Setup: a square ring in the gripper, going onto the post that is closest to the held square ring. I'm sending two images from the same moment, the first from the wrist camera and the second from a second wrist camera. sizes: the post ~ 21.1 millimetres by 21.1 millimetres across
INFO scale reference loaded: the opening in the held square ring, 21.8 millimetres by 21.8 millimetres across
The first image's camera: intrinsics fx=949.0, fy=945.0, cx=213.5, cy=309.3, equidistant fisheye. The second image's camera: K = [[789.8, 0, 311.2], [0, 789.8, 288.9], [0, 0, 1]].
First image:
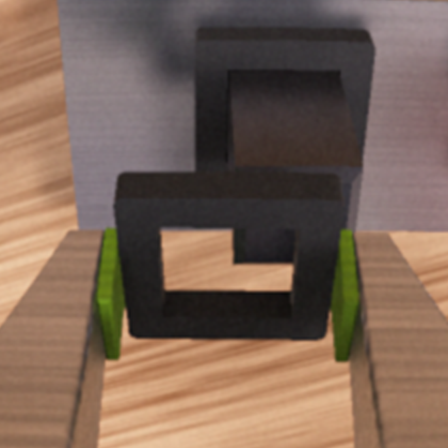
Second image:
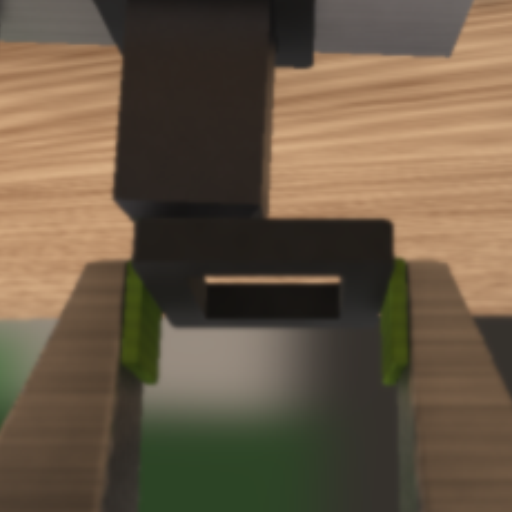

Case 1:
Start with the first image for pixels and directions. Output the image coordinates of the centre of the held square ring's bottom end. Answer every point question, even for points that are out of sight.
(228, 247)
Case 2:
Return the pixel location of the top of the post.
(297, 224)
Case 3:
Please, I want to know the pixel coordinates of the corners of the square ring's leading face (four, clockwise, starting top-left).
(115, 170), (342, 172), (323, 313), (131, 311)
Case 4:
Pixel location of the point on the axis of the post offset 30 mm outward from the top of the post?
(313, 350)
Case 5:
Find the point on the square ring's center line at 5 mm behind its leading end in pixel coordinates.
(228, 270)
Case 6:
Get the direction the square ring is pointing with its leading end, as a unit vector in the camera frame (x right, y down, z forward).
[0.02, -0.78, 0.63]
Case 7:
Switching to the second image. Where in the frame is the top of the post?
(195, 232)
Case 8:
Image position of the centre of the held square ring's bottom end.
(269, 261)
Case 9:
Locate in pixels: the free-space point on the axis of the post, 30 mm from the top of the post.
(184, 429)
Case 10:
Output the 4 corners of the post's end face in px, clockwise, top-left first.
(128, 217), (247, 221), (254, 245), (151, 242)
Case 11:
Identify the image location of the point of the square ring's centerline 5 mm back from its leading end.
(269, 292)
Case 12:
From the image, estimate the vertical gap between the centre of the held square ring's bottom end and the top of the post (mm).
4.4 mm
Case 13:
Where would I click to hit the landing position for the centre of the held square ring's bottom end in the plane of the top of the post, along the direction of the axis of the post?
(271, 232)
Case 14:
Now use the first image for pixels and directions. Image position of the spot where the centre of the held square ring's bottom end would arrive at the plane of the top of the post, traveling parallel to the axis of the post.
(227, 231)
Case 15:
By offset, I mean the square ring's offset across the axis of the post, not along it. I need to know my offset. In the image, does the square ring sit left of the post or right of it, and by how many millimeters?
Left of it, 11.7 mm
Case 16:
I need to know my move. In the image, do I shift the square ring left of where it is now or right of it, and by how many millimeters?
Right of it, 11.7 mm
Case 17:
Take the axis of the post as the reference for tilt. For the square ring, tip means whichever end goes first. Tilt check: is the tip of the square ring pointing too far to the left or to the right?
right
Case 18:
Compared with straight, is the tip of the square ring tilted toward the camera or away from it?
The tip is tilted 8° toward the camera.
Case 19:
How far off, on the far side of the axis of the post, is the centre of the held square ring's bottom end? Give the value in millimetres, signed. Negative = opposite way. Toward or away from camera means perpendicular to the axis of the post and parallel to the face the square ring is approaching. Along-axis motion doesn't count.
0.1
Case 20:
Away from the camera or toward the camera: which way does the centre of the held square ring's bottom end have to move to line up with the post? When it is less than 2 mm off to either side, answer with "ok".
ok
